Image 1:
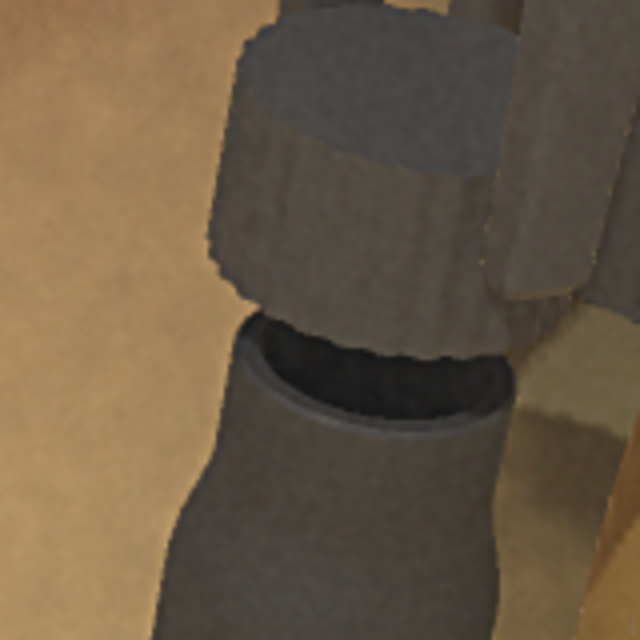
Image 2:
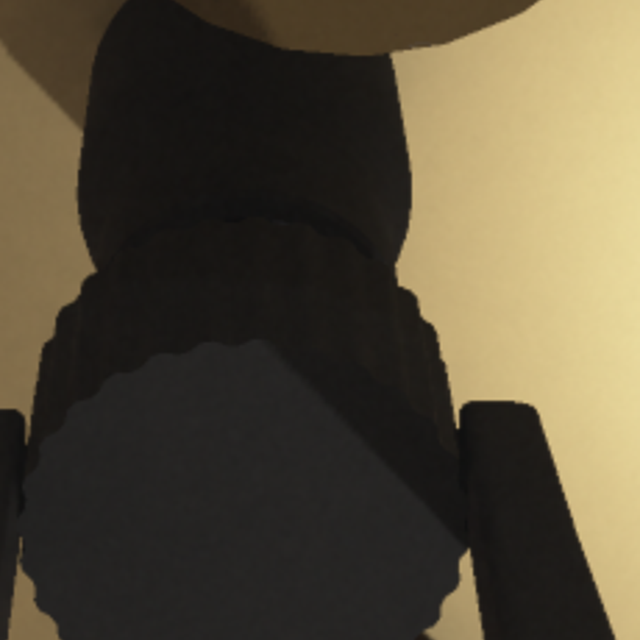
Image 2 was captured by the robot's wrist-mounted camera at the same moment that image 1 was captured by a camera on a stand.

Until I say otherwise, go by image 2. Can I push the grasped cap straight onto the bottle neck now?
Yes. It's lined up and straight, so push it straight on.
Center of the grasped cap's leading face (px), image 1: (388, 265)
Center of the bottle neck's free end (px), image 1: (376, 358)
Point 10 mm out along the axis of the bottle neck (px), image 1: (394, 268)
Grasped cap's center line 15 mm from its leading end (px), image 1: (416, 125)
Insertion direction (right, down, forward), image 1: [-0.10, 0.84, 0.53]
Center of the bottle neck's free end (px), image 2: (247, 329)
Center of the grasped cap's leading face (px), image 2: (242, 397)
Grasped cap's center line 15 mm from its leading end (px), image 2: (244, 503)
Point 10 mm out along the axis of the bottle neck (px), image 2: (248, 391)
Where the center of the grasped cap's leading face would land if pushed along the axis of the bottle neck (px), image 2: (241, 334)
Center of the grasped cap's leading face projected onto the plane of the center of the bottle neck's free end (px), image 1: (369, 356)
